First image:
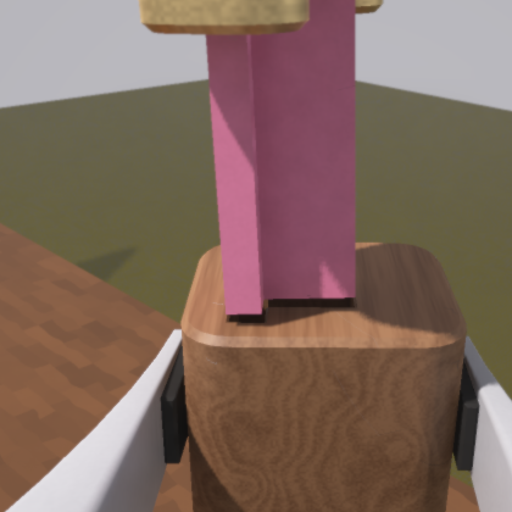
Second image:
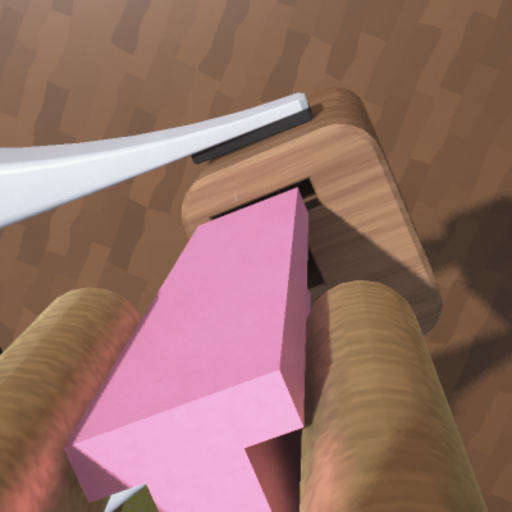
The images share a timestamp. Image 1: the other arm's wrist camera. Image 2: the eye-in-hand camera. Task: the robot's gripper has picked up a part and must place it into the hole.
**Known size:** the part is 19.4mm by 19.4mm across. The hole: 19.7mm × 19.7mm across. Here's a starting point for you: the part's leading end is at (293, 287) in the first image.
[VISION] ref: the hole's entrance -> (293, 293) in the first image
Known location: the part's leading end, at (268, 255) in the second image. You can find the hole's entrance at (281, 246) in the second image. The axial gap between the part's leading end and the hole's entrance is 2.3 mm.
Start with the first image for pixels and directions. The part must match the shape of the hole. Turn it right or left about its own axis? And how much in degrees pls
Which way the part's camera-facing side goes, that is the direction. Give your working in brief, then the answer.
Across its tip, its midline runs from (232, 288) to (353, 286)
Matched to the hole, that would run from (232, 288) to (353, 285)
So it's rolled about 1° left
So: 1 deg right
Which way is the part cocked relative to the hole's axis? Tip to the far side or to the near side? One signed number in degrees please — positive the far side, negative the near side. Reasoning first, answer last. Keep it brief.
Tip at (293, 287)
30 mm back along its center line: (286, 97)
If it were straight, that would be at (294, 98)
The difference has a component of 1.5 px to the far side
At about 1.4 px/mm, that's 1.5 / 1.4 = 1.1 mm
Its tail end leans asin(1.1 / 30) = 2° that way, so its tip points to the near side
So: -2
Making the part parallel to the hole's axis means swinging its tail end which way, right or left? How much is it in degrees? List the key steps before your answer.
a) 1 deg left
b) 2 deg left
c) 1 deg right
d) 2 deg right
Tip at (293, 287)
30 mm back along its center line: (286, 97)
If it were straight, that would be at (294, 98)
The difference has a component of 7.8 px left
At about 6.94 px/mm, that's 7.8 / 6.94 = 1.1 mm
Its tail end leans asin(1.1 / 30) = 2° that way, so its tip points right
So: d
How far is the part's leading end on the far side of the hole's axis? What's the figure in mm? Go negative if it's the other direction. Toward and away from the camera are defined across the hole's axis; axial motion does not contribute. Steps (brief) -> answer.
The first image: tip at (293, 287), hole at (293, 293)
The second image: tip at (268, 255), hole at (281, 246)
Let g be the gap along the axis, d the offset away from the first image's camera, and s the offset to the right in the first image
s ≈ 0.0 mm
In the first image it looks 1.0 mm out along the axis: 0.9 g + 0.44 d = 1.0
In the second image it looks -2.0 mm across the axis (right is positive): 0.83 d + 0.55 s = -2.0
Solving: g = 2.3 mm, d = -2.4 mm
So: -2.4
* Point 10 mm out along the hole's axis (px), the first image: (293, 237)
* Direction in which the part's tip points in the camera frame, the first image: [0.02, 0.92, 0.39]
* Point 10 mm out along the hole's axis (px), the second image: (277, 266)
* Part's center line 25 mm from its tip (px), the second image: (257, 308)
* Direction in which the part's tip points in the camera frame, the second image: [0.04, -0.13, 0.99]
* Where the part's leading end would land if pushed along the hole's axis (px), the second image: (269, 250)
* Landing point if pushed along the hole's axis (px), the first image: (293, 300)
